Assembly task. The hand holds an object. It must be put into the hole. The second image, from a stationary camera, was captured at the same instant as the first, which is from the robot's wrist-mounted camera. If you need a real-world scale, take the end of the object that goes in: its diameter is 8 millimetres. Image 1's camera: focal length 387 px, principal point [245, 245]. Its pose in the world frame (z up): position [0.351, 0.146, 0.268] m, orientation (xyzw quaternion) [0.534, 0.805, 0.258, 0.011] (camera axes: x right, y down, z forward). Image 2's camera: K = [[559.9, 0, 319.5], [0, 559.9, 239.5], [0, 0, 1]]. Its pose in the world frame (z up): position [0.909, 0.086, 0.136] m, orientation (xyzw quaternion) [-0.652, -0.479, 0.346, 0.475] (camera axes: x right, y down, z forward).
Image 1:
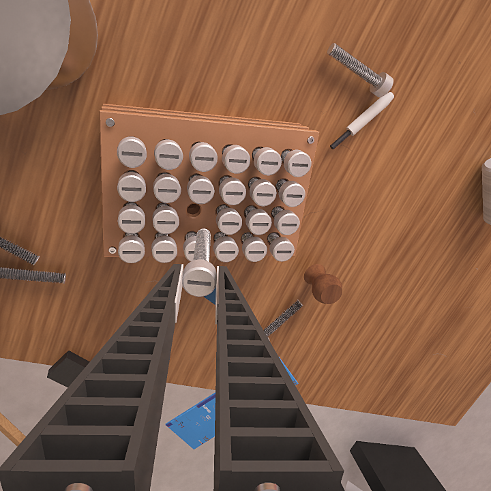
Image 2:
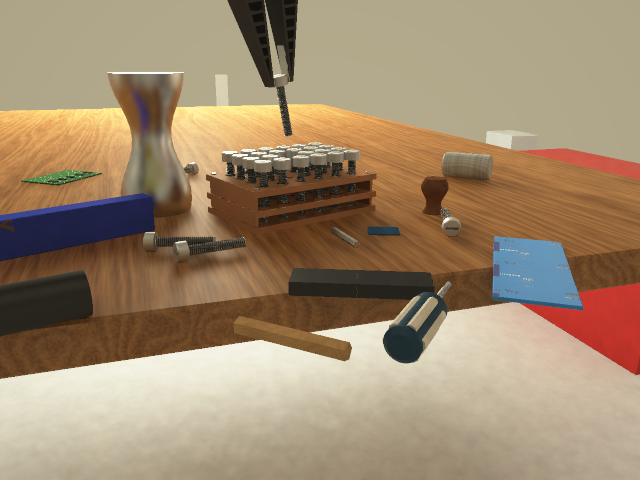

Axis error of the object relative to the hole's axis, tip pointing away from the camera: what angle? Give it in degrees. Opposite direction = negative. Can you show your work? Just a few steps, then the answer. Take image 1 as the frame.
Tip at [203, 234]
50 mm back along its center line: [199, 280]
If it were straight, that would be at [222, 279]
The difference has a component of 6.6 px closer to the camera
At about 1.89 px/mm, that's 6.6 / 1.89 = 3.5 mm
Its back end leans asin(3.5 / 50) = 4° that way, so its tip points farther from the camera
Answer: +4
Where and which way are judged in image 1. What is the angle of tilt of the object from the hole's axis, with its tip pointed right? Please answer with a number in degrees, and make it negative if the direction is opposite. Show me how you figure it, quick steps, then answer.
Tip at [203, 234]
50 mm back along its center line: [199, 280]
If it were straight, that would be at [222, 279]
The difference has a component of 21.3 px left
At about 2.25 px/mm, that's 21.3 / 2.25 = 9.5 mm
Its back end leans asin(9.5 / 50) = 11° that way, so its tip points right
Answer: +11
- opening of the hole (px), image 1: [194, 210]
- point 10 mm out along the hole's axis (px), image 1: [196, 216]
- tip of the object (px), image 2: [288, 135]
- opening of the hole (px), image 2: [289, 177]
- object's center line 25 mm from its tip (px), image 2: [283, 107]
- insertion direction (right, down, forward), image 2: [0.00, 0.95, 0.31]
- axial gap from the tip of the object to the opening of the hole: 38.0 mm
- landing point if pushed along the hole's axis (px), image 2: [289, 177]
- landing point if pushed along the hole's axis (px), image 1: [194, 211]
